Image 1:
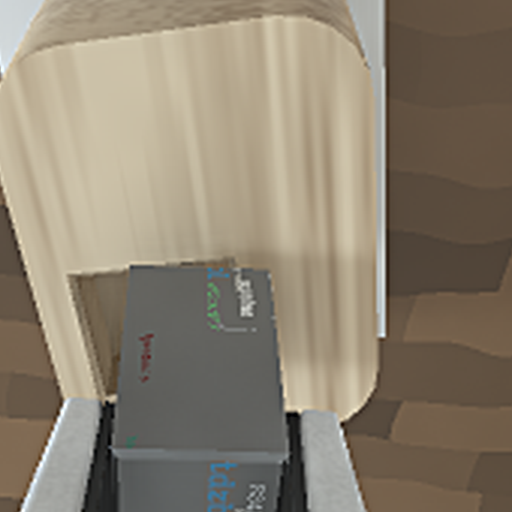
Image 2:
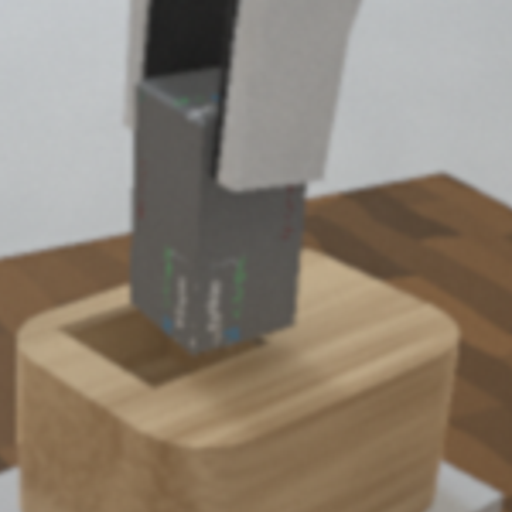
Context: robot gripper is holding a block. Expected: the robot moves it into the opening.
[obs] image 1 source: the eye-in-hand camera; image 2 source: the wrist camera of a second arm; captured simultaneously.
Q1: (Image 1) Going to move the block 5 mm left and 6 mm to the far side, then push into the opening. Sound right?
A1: No. Turn the block 10° counterclockwise, as seen from its rear end. Then make that move, and guide it straight in.
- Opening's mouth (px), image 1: (163, 336)
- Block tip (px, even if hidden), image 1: (197, 321)
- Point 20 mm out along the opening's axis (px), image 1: (155, 415)
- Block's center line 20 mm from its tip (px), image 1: (197, 406)
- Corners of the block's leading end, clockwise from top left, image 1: (135, 267), (263, 270), (253, 371), (136, 368)
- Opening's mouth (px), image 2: (162, 335)
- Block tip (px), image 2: (211, 317)
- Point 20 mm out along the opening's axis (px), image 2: (166, 227)
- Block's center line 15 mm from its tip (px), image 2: (215, 237)
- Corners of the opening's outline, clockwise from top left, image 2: (64, 328), (169, 292), (260, 342), (154, 383)
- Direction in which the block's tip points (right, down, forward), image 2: [-0.04, 0.90, 0.43]
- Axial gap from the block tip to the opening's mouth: 4 mm
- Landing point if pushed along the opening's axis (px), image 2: (209, 341)
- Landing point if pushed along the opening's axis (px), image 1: (198, 305)
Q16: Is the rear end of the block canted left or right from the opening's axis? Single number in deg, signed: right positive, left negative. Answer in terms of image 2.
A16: 0
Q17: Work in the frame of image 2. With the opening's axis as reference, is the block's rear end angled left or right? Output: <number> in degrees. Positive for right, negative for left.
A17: 0
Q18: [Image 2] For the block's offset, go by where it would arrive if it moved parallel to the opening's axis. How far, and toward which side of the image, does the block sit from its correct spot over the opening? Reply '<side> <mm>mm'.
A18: right 8mm
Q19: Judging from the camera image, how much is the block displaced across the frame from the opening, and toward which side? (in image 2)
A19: 8 mm toward the right
